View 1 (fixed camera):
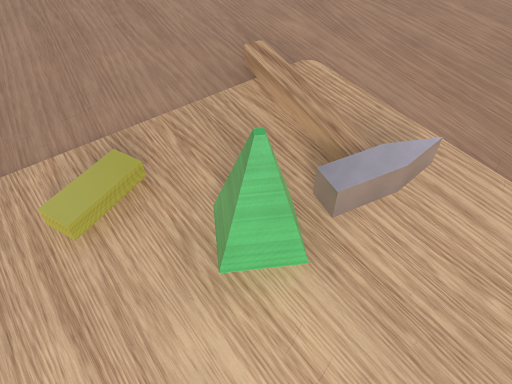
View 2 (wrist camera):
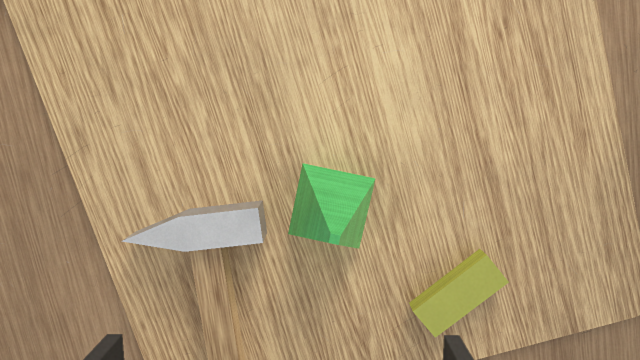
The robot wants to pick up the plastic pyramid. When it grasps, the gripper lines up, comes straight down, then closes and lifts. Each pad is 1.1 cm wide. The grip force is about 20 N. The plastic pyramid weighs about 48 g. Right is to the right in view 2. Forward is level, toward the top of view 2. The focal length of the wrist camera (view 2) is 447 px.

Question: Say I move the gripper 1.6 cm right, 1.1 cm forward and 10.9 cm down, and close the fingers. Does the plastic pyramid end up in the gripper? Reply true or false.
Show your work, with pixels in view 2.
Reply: Open fingertips: (248, 214) and (417, 215)
Their height above the table: 4.9 cm
Way in: clear.
The fingers overlap it by 2.0 cm from their tips.
Width at the pads: 1.6 cm
Once gripped, the pads press on it about 20° from head-on.
Weight: about 48 g
Center of mass: (332, 213), 0.5 cm horizontally from the middle of where it's gripped
The pads can hold that.
Answer: true
